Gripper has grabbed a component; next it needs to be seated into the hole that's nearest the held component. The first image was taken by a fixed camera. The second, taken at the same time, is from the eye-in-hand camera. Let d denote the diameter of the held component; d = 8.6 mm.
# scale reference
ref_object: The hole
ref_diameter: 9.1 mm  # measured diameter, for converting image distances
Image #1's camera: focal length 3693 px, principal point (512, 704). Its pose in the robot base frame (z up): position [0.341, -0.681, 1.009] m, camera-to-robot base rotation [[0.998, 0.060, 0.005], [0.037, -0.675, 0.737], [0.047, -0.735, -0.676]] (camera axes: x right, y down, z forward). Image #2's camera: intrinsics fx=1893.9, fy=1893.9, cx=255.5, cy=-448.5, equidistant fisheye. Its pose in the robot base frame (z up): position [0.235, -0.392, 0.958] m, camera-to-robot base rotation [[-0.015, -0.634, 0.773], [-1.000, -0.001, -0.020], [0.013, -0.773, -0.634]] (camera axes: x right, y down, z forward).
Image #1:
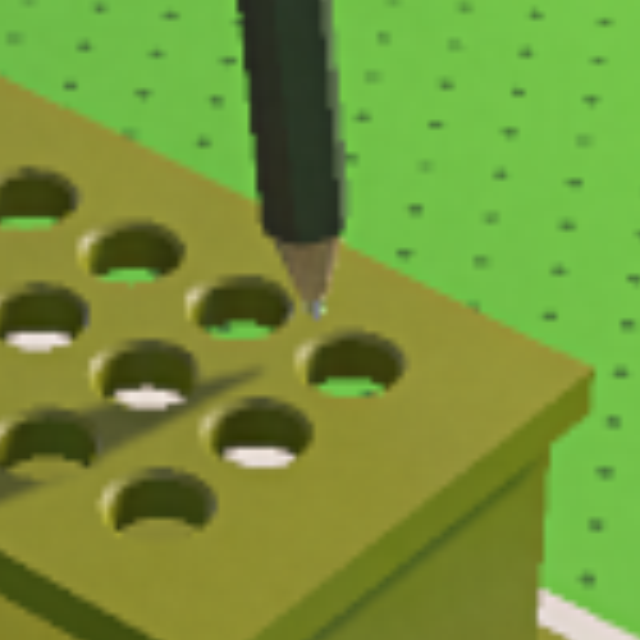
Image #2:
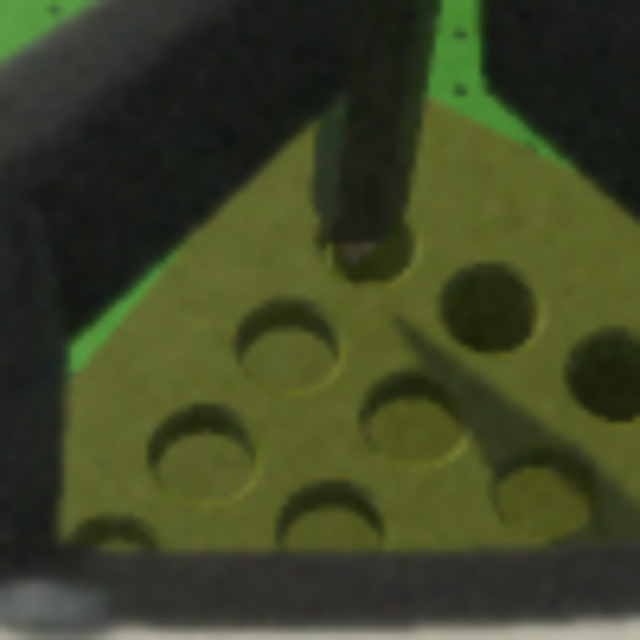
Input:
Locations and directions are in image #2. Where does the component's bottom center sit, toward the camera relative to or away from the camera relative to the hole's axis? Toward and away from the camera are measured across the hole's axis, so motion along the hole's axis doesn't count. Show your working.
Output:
Image #2: bottom at (352, 256), hole at (369, 241)
Image #1: bottom at (315, 318), hole at (350, 363)
Let g be the gap along the axis, d the offset away from image #2's camera, and s the offset to the right in image #2
s ≈ -1.4 mm
In image #2 it looks -1.5 mm out along the axis: 0.5 g + 0.87 d + 0.01 s = -1.5
In image #1 it looks 4.1 mm out along the axis: 0.79 g - 0.12 d - 0.59 s = 4.1
Solving: g = 3.6 mm, d = -3.8 mm
Answer: toward

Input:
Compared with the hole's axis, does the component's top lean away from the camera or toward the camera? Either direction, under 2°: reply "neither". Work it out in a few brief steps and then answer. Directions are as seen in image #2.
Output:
Bottom at (352, 256)
30 mm back along its center line: (371, 102)
If it were straight, that would be at (372, 74)
The difference has a component of 27.4 px toward the camera
At about 10.18 px/mm, that's 27.4 / 10.18 = 2.7 mm
Its top leans asin(2.7 / 30) = 5° that way, so its bottom points away from the camera
Answer: toward
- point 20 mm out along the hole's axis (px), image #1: (354, 185)
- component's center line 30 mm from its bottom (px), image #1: (288, 40)
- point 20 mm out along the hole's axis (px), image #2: (383, 129)
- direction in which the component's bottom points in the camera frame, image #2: [-0.01, 0.71, 0.70]
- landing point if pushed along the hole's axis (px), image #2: (350, 273)
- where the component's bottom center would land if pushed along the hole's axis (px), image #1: (314, 348)
